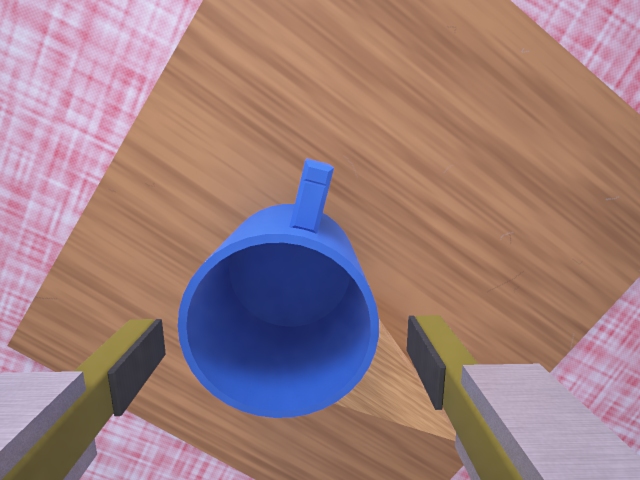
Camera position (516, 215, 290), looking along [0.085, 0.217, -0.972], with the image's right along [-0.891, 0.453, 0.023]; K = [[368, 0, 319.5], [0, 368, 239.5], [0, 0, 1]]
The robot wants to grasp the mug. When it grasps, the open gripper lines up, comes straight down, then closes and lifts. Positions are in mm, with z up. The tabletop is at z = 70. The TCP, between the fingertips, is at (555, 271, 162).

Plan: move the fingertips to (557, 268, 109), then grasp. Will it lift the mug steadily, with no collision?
Yes

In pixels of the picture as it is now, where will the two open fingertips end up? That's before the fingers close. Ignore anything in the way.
(198, 283) and (375, 281)

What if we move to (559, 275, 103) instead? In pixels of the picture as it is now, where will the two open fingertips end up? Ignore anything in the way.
(206, 292) and (377, 290)

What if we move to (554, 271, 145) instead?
(182, 315) and (400, 312)

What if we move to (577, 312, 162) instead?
(175, 441) and (400, 436)

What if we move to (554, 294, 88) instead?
(237, 305) and (393, 303)
